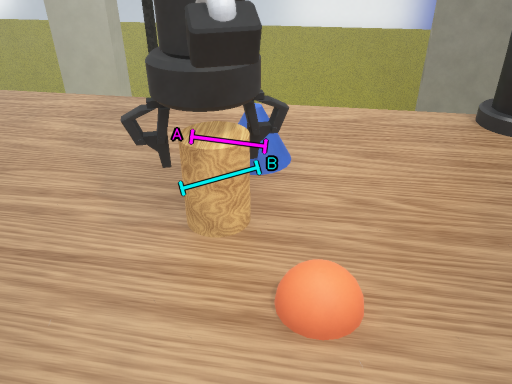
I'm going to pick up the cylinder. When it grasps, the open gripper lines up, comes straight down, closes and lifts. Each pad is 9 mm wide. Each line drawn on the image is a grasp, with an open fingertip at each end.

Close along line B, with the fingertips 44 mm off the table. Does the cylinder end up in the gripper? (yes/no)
yes
